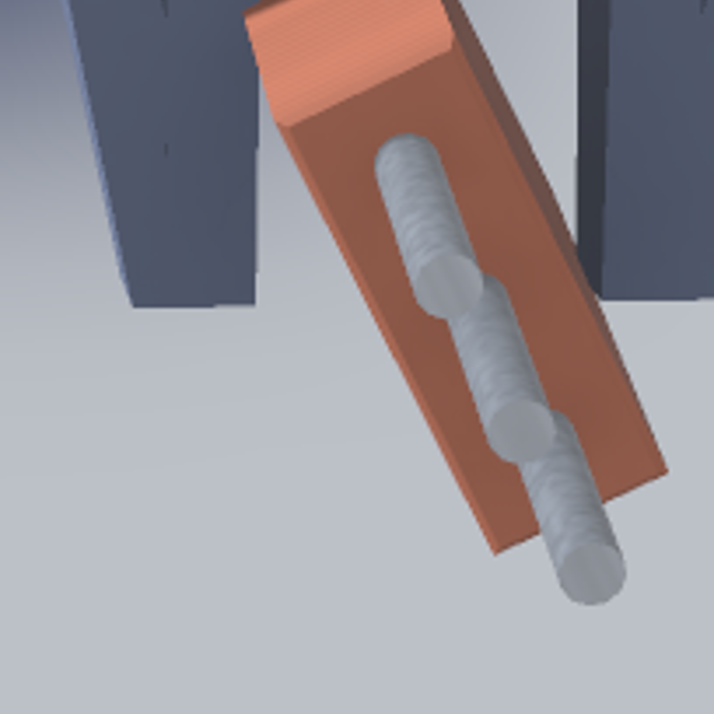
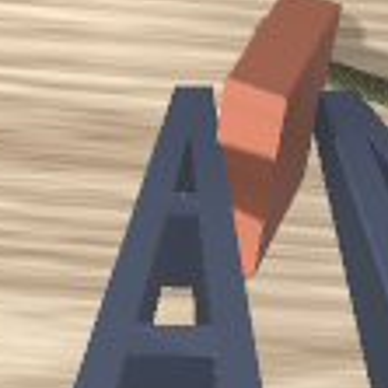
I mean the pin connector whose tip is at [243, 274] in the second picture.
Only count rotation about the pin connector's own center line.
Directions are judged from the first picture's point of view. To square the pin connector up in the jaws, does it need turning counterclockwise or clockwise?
Clockwise

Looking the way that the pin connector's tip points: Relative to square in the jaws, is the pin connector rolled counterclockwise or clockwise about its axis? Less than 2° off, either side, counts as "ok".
Clockwise

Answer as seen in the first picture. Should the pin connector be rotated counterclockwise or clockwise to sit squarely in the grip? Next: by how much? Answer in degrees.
Clockwise, 27°

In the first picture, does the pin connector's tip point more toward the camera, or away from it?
Toward
